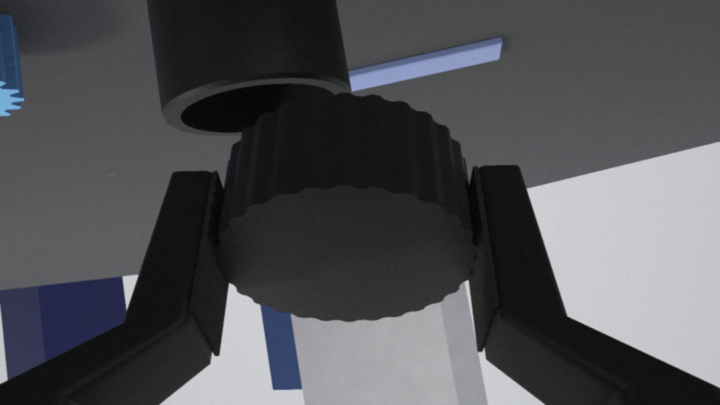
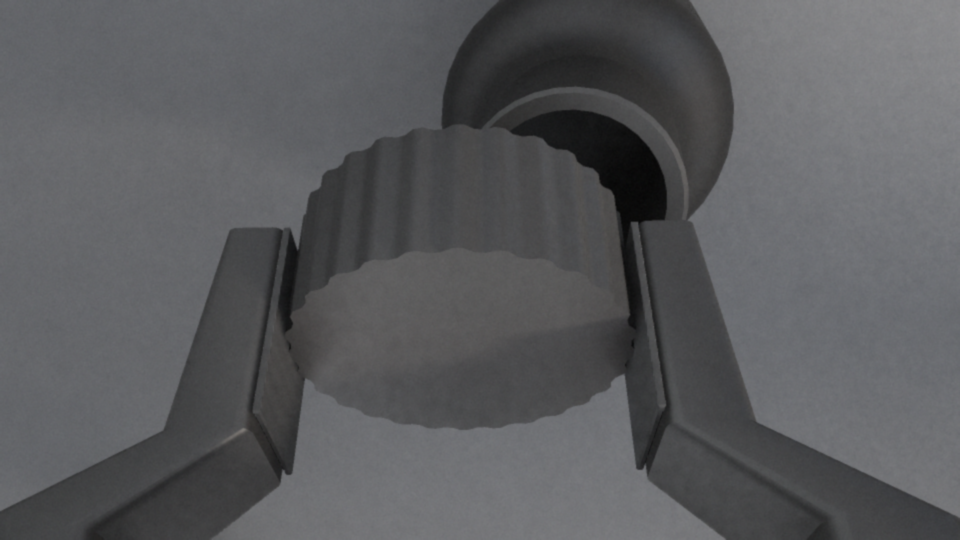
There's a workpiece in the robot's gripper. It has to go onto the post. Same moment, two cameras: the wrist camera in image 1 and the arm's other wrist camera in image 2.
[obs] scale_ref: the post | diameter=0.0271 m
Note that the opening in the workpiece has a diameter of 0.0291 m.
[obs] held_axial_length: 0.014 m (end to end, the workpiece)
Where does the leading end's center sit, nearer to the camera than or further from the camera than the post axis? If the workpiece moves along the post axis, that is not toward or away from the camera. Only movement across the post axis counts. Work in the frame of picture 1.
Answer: Nearer
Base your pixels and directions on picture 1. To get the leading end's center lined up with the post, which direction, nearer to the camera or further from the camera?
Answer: Further
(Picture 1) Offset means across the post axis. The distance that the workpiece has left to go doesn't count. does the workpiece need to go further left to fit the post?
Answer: yes
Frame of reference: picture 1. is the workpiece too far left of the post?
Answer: no
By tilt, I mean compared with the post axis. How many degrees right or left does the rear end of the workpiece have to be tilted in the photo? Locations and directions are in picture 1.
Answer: 10° right.
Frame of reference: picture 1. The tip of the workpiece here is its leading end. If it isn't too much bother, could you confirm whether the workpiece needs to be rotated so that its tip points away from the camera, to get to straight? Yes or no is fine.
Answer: No
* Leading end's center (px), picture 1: (347, 179)
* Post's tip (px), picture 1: (259, 110)
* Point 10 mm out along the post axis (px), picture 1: (270, 178)
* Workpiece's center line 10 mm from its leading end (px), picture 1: (347, 238)
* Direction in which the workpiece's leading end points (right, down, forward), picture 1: [-0.01, -0.81, 0.59]
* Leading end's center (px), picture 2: (462, 239)
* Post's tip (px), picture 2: (570, 203)
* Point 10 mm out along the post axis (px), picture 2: (565, 235)
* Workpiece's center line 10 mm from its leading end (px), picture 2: (461, 318)
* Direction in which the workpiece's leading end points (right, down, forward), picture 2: [-0.01, -0.81, 0.59]
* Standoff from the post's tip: 12.0 mm
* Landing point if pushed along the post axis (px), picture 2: (479, 201)
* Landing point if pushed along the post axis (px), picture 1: (333, 97)
